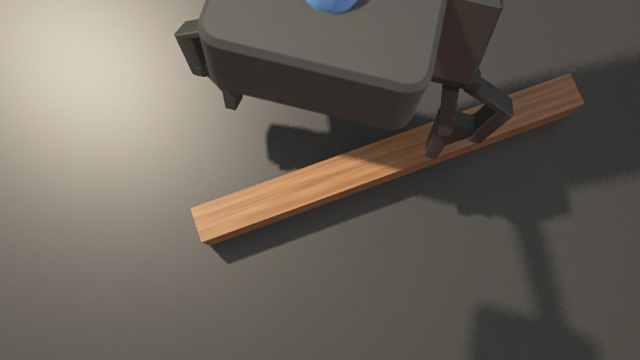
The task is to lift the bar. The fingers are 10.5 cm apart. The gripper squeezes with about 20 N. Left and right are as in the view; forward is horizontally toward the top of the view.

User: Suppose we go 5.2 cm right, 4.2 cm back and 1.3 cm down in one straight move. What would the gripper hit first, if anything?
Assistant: Nothing
